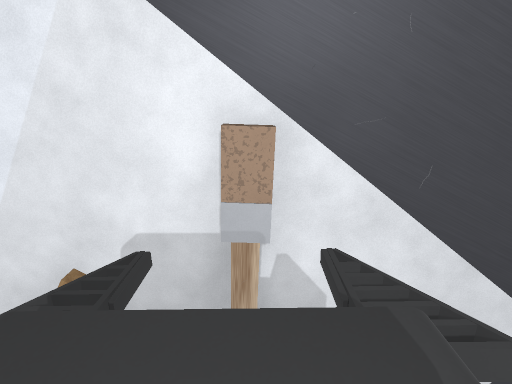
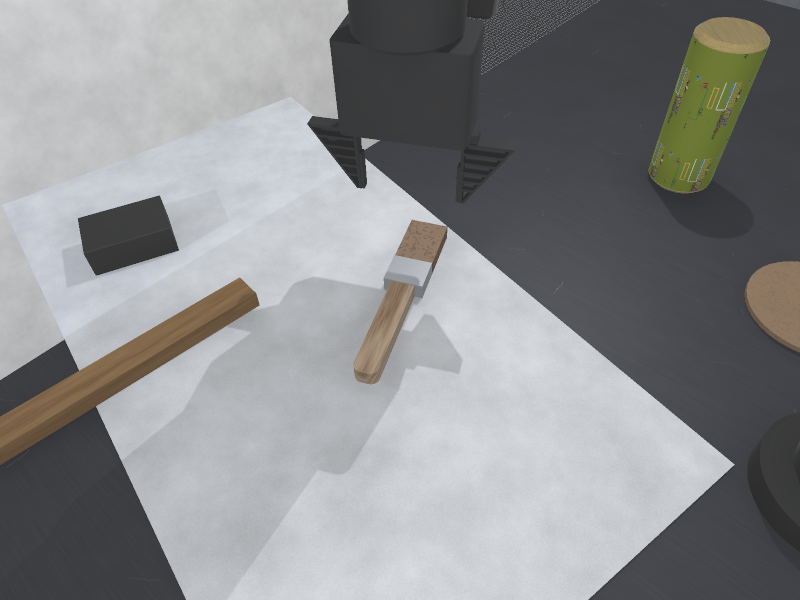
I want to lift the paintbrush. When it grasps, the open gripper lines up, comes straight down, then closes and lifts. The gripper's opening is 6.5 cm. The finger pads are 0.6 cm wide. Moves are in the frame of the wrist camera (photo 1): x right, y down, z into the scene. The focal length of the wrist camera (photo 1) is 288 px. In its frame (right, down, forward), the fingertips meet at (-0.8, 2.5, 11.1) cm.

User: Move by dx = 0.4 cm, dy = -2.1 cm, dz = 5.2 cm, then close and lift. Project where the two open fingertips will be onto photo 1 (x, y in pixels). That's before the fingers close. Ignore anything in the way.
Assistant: (192, 199) and (306, 197)

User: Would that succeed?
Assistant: No
